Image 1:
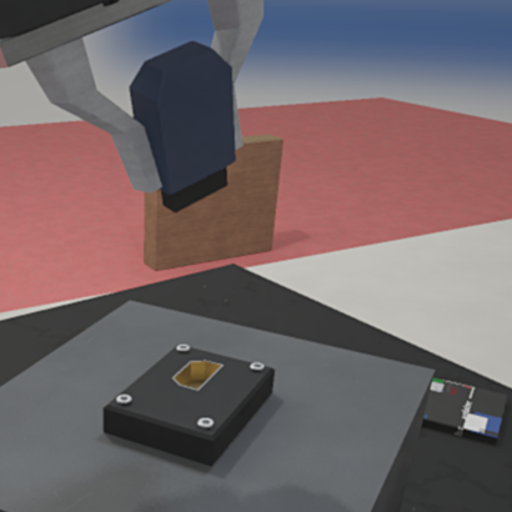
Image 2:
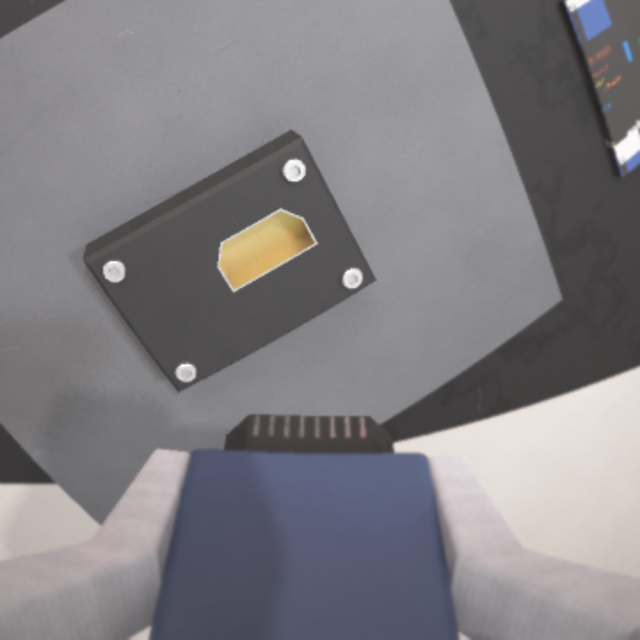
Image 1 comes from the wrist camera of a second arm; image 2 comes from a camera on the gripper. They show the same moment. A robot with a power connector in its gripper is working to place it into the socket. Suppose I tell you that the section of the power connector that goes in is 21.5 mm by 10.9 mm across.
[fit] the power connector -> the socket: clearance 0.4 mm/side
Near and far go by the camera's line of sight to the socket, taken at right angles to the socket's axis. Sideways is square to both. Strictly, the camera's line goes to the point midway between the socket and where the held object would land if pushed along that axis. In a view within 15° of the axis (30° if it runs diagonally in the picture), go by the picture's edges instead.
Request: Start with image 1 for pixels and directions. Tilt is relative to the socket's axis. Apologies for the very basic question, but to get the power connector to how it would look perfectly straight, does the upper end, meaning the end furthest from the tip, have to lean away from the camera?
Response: Yes

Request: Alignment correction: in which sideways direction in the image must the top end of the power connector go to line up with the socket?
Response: Right

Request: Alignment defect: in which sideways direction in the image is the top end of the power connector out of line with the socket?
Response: Left

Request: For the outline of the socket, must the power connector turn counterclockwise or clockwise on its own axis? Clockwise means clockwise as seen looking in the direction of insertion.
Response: Counterclockwise

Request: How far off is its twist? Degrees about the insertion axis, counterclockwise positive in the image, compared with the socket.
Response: -27

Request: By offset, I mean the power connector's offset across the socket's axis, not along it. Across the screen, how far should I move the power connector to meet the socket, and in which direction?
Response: 5 mm to the right

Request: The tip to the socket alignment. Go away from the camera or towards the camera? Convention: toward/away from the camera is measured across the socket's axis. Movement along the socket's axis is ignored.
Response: Away

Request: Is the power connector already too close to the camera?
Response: Yes
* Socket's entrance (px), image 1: (196, 373)
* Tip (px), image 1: (191, 193)
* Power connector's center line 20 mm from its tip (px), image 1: (185, 134)
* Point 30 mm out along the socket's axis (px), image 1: (200, 299)
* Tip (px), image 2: (309, 442)
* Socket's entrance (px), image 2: (263, 247)
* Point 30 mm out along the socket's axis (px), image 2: (294, 301)
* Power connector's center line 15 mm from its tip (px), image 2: (307, 534)
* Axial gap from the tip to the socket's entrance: 69 mm
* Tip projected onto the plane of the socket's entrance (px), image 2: (230, 257)
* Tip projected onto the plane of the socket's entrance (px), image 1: (183, 380)
